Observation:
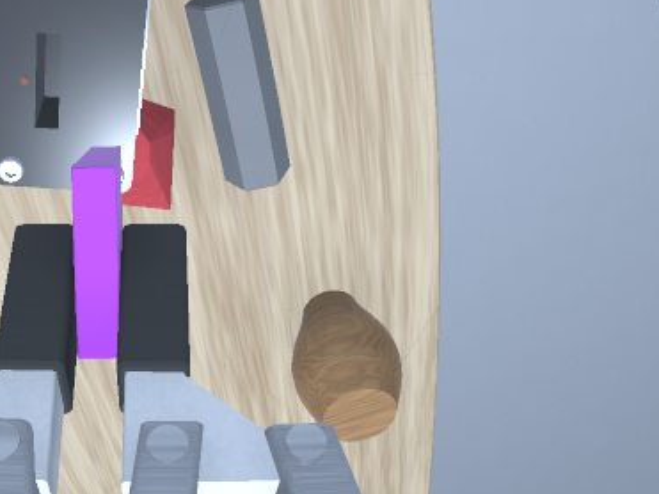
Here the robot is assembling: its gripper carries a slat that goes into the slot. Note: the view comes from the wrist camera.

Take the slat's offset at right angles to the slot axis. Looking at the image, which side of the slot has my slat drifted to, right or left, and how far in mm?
Right, 17.9 mm

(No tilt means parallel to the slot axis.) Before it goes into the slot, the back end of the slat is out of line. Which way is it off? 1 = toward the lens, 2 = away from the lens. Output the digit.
1

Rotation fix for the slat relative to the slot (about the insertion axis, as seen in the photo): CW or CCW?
CW

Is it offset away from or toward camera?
Away

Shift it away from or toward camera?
Toward

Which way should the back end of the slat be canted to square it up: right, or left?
It should be canted right.

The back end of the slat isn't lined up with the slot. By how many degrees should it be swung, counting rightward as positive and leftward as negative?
+4°

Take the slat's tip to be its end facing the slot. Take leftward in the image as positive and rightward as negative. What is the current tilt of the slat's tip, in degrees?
-4°
